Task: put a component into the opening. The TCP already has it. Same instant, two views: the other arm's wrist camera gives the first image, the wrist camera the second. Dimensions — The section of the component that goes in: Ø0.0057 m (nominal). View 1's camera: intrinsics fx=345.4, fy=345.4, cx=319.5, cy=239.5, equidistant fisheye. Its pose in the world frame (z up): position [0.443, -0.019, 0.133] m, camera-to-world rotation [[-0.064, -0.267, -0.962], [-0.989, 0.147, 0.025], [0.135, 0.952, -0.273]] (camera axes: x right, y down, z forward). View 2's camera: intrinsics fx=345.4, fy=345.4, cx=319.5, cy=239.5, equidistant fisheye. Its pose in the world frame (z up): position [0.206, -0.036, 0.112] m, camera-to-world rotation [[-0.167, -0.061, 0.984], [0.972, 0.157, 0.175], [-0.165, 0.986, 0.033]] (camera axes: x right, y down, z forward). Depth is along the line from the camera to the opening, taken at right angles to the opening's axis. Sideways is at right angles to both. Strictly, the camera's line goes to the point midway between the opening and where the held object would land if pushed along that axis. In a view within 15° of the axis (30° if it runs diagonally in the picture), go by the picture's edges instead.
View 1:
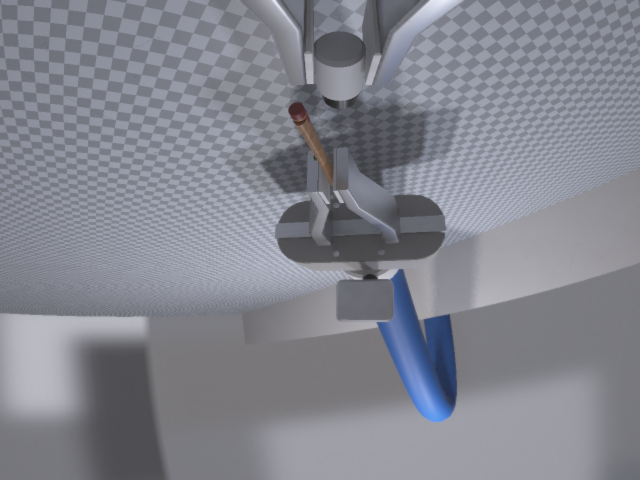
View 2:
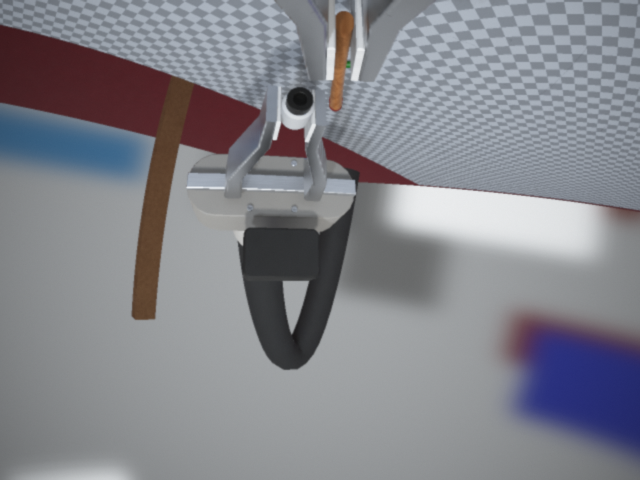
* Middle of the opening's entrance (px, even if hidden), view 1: [340, 95]
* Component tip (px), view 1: [295, 108]
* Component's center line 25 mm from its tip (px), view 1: [314, 142]
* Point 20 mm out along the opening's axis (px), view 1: [340, 126]
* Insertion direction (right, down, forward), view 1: [-0.06, -0.23, -0.97]
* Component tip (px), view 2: [335, 105]
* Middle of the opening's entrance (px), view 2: [300, 98]
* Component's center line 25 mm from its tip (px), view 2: [337, 81]
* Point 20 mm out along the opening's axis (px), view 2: [306, 79]
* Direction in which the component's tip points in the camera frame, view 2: [0.00, -0.01, 1.00]
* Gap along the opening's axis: 3 mm
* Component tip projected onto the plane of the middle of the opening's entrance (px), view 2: [334, 107]
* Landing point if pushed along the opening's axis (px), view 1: [294, 104]

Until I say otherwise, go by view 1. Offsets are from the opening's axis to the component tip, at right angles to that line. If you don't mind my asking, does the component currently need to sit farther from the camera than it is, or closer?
farther

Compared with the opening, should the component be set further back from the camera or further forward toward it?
Further back

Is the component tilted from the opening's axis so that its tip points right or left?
Left

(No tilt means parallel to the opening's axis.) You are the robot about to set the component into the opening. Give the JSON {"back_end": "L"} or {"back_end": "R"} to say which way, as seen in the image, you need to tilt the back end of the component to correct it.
{"back_end": "L"}
